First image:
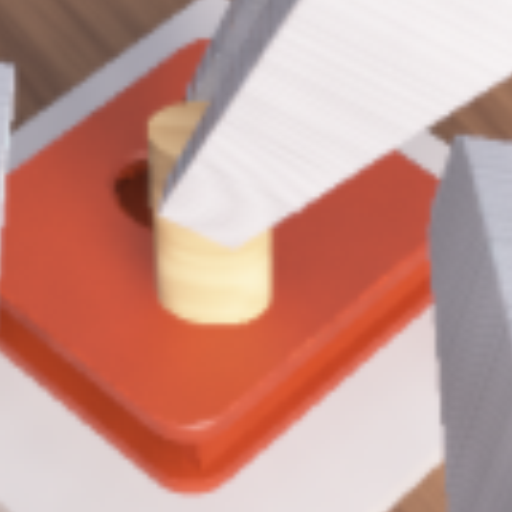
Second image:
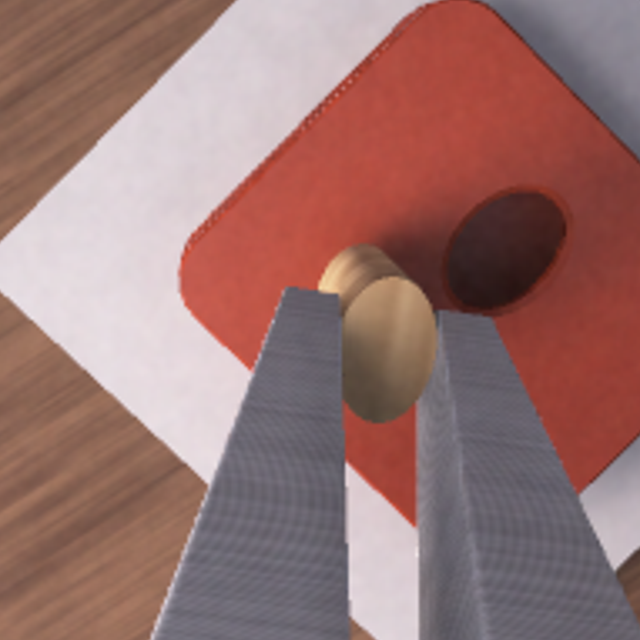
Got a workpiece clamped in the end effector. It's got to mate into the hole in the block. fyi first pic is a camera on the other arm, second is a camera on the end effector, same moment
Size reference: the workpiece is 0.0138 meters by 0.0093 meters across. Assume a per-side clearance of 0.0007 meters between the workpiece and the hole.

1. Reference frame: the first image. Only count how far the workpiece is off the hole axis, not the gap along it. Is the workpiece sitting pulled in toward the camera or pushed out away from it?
Pulled in toward the camera, 17 mm.
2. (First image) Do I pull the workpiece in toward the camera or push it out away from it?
Push it out away from the camera, 17 mm.
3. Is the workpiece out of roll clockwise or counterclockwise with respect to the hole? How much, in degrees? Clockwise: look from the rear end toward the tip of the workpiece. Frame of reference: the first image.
counterclockwise, 35 degrees
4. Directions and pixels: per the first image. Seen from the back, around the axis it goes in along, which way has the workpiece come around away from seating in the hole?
Counterclockwise
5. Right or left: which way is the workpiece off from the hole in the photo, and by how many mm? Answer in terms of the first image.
Right, 5 mm
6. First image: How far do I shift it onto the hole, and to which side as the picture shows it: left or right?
5 mm to the left
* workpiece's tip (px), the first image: (213, 293)
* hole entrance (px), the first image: (166, 192)
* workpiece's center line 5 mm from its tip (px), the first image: (212, 266)
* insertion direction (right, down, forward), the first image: [0.03, 0.68, 0.73]
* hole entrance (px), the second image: (508, 251)
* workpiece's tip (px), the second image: (357, 305)
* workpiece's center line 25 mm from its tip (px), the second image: (382, 344)
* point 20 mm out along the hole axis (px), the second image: (544, 274)
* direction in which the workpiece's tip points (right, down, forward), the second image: [-0.08, -0.16, 0.98]
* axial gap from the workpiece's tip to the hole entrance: 0 mm
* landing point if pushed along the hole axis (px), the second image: (357, 305)
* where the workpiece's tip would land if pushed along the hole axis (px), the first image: (213, 294)
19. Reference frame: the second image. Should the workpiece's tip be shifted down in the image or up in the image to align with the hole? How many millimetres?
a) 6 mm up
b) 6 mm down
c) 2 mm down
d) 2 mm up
a
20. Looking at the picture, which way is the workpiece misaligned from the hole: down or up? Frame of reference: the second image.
Down
